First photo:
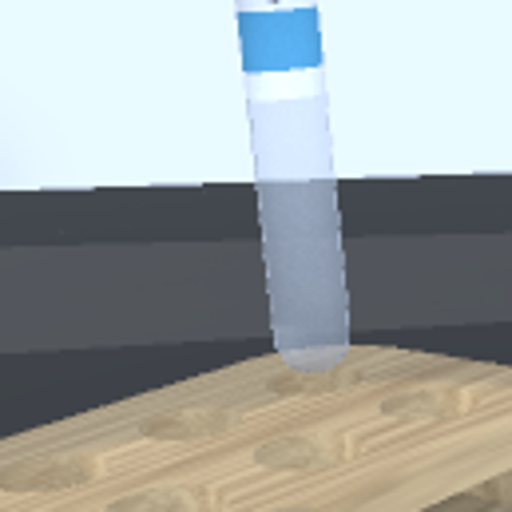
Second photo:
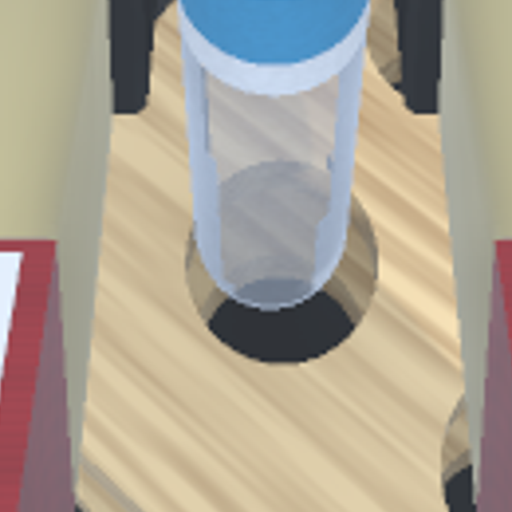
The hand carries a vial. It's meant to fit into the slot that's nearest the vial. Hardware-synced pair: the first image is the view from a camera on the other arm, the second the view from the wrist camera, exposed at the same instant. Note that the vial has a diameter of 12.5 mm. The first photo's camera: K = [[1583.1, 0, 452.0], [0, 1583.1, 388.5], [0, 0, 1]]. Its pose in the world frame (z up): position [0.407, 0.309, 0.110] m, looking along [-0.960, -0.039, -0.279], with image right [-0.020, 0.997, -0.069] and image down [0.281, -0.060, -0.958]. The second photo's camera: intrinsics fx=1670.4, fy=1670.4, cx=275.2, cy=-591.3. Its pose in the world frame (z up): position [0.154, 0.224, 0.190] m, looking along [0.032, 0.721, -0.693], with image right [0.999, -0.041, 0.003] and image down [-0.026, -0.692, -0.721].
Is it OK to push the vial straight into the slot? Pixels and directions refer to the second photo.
Yes. It's lined up and straight, so guide it straight in.
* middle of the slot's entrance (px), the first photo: (314,381)
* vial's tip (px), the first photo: (316,370)
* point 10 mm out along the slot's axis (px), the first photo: (309,322)
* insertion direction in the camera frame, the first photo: [0.07, 0.96, 0.28]
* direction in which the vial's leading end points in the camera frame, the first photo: [0.08, 0.96, 0.28]
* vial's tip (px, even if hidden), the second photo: (270,249)
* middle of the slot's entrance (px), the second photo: (282,258)
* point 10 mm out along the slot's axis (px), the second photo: (282,212)
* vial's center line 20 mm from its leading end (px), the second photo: (271,153)
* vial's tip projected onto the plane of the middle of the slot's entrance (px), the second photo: (270,255)
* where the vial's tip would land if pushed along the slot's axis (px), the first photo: (316,379)
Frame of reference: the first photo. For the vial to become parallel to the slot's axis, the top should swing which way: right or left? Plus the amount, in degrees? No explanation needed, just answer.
0.6° right
